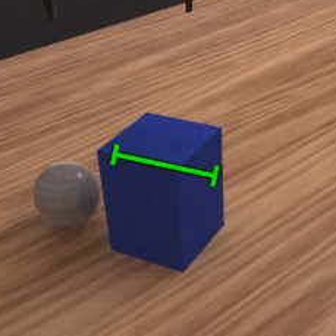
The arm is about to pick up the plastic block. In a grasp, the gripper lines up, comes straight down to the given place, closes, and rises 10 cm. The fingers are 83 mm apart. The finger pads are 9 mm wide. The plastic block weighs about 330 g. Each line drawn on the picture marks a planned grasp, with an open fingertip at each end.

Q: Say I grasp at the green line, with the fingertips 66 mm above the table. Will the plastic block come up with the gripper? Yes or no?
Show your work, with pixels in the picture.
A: Open fingertips: (114, 154) and (214, 176)
Way in: clear.
The fingers overlap it by 21 mm from their tips.
Width at the pads: 63 mm
Once gripped, the pads press on it head-on.
Weight: about 330 g
Center of mass: (164, 190), 1 mm horizontally from the middle of where it's gripped
The pads can hold that.
Answer: Yes
